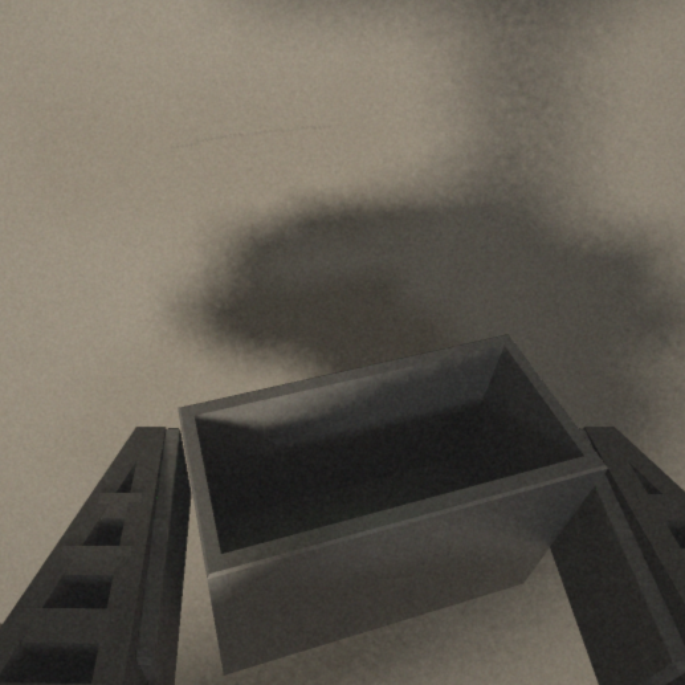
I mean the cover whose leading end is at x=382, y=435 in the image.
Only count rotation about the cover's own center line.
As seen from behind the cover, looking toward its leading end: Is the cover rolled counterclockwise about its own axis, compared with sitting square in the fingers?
No
